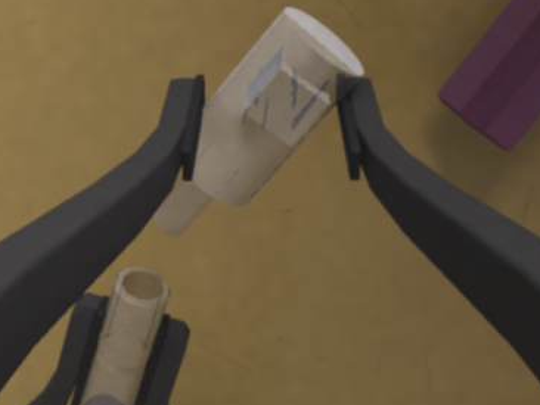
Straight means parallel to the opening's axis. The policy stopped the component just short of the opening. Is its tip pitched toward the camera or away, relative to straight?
Its tip is pitched toward the camera.

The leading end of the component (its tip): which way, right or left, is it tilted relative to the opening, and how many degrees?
Left, 20.9°

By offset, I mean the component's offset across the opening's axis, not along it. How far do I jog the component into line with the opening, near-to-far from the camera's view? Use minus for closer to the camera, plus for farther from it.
-0.8 mm

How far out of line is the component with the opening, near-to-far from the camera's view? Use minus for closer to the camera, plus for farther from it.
+0.8 mm

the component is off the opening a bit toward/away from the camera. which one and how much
away, 0.8 mm

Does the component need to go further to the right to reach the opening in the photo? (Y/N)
N

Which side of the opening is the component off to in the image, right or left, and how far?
Right, 1.1 mm
